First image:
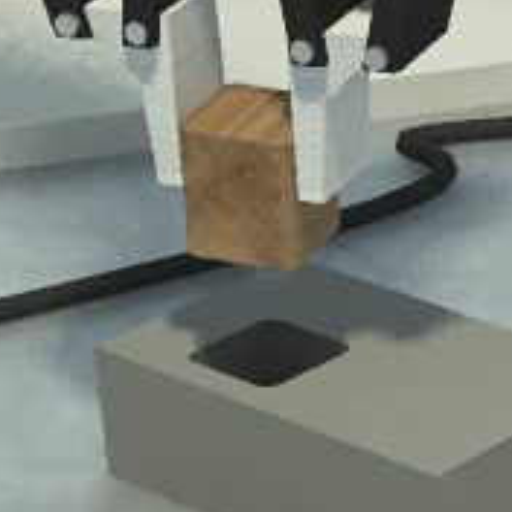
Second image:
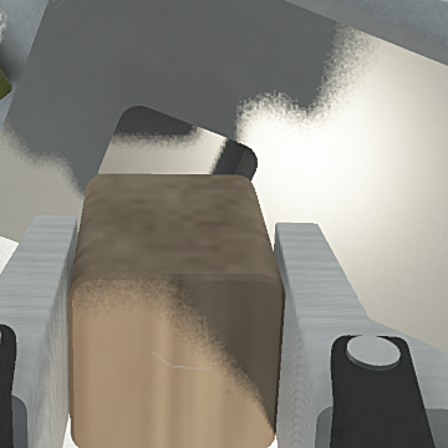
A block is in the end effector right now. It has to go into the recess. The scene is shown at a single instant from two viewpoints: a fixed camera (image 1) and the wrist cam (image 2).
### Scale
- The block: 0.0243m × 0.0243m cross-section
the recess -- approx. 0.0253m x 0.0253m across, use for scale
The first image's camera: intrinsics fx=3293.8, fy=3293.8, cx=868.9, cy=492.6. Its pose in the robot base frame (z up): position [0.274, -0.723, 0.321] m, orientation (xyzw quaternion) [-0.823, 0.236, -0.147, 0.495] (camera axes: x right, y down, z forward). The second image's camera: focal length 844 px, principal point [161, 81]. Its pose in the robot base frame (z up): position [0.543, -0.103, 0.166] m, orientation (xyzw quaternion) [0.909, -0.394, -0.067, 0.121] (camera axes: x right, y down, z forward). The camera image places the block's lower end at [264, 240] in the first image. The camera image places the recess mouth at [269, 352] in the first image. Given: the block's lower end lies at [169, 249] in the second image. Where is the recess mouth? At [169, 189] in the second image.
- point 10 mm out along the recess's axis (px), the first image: [265, 308]
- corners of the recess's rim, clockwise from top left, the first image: [180, 357], [270, 316], [357, 347], [268, 390]
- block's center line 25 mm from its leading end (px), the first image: [258, 126]
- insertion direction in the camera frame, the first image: [-0.01, 0.88, 0.47]
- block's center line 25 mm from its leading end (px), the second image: [174, 353]
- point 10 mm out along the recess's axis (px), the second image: [167, 214]
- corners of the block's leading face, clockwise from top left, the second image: [88, 175], [252, 176], [244, 319], [89, 318]
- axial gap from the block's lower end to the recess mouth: 24.6 mm
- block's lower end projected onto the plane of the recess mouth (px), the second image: [171, 183]
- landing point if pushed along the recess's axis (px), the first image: [273, 350]
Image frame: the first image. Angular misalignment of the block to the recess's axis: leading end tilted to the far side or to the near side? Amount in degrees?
far side, 3°
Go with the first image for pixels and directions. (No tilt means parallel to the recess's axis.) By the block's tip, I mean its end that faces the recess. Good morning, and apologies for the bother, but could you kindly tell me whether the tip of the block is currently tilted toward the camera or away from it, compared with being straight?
Away
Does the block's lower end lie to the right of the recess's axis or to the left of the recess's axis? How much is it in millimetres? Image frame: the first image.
right, 0.9 mm
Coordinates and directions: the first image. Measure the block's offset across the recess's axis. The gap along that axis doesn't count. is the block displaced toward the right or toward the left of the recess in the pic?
toward the right
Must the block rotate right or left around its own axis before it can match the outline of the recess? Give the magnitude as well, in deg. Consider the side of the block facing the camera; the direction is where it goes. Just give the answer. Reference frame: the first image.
left, 21°
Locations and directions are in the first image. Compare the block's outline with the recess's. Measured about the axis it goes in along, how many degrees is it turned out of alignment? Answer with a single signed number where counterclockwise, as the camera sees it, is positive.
+21 degrees
